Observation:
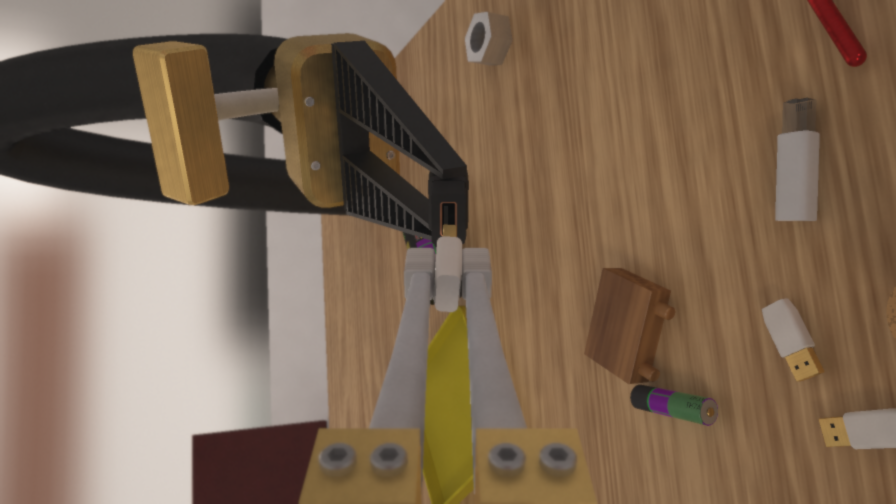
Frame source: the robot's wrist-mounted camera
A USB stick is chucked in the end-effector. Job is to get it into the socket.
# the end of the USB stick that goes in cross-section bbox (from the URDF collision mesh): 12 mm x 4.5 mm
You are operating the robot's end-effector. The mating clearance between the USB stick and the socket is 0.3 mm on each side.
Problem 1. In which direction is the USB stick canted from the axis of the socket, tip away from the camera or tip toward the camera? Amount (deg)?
toward, 1 degree
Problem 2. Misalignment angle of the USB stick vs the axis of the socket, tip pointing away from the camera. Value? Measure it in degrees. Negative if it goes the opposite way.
-1
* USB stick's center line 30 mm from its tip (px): (447, 283)
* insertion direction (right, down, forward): [0.00, -0.44, 0.90]
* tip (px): (448, 240)
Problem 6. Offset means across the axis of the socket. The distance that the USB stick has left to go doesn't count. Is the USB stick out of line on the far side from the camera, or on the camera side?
On the far side from the camera, 2.4 mm.
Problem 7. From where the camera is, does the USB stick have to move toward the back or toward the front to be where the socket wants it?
front
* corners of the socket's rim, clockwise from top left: (441, 203), (455, 203), (455, 235), (441, 235)
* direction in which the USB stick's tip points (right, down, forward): [0.01, -0.45, 0.89]
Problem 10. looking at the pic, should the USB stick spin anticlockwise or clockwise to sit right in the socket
anticlockwise
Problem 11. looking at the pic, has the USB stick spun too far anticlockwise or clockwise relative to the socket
clockwise
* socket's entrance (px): (448, 219)
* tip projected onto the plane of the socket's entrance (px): (448, 225)
